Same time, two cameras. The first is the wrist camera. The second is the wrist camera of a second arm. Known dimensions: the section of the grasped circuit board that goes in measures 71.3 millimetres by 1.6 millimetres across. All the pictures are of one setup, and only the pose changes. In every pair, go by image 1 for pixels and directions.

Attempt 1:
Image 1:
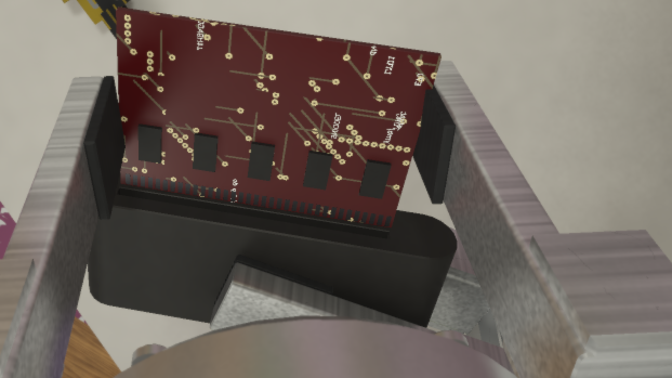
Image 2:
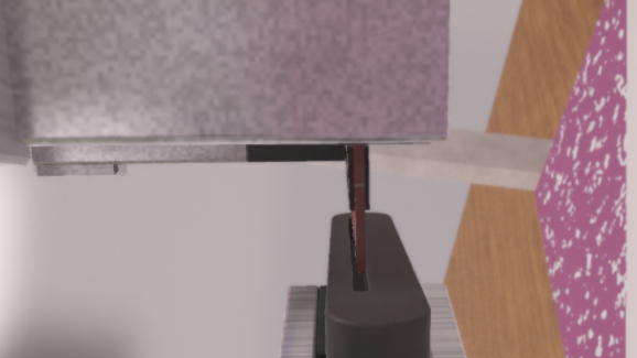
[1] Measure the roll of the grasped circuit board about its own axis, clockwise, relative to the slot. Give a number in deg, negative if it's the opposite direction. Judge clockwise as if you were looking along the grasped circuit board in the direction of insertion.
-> 0
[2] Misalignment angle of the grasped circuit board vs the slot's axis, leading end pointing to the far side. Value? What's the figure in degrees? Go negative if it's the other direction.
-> 0
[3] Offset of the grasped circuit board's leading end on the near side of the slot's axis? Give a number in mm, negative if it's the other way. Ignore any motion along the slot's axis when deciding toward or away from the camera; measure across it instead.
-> 0

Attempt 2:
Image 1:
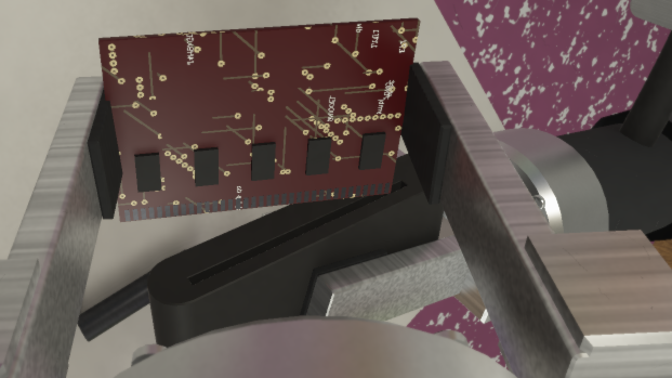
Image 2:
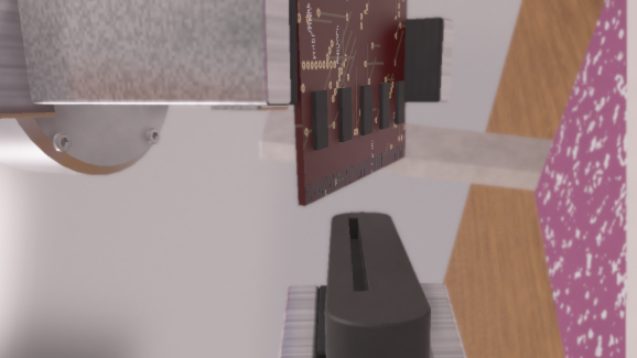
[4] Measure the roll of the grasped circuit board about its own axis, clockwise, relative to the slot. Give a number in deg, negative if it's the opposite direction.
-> 21
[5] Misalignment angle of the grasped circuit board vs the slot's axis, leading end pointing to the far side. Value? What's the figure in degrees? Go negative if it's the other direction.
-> -1
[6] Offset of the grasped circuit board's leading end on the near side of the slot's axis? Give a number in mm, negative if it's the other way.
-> 6

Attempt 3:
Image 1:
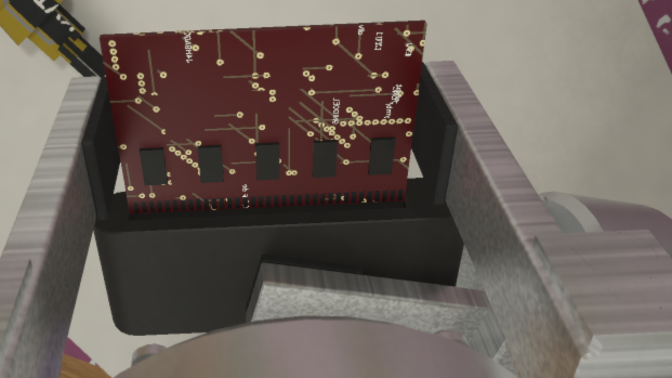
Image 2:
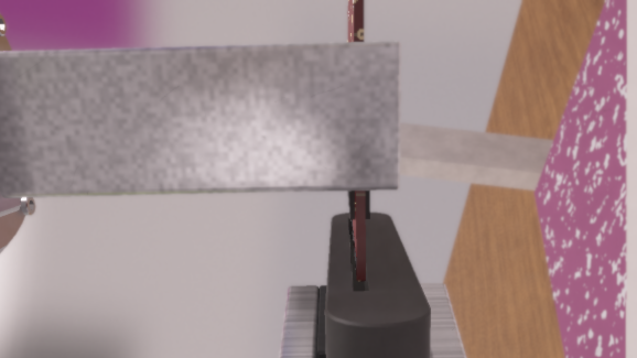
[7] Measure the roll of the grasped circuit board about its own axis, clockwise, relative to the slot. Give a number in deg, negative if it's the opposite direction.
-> 0
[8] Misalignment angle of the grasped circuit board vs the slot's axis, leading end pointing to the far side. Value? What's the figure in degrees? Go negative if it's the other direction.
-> 0
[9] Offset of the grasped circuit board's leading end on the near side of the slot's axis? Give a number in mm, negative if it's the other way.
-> 0

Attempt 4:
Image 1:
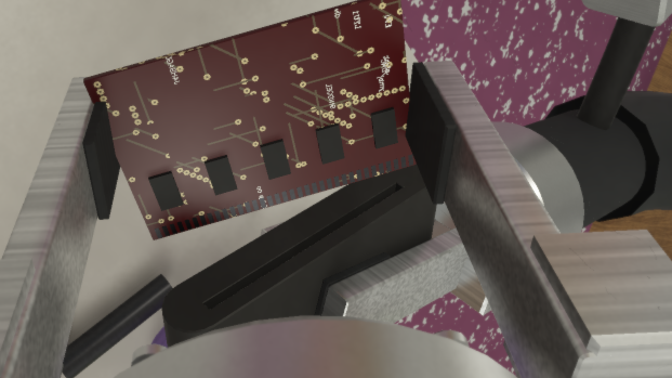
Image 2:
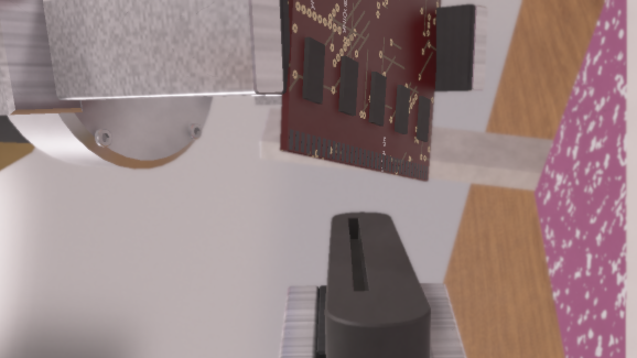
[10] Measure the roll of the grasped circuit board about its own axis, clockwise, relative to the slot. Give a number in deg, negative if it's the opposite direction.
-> 29
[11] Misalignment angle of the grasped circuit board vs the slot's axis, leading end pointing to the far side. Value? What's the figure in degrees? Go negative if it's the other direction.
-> 4
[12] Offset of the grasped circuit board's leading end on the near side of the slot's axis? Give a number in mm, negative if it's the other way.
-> 3
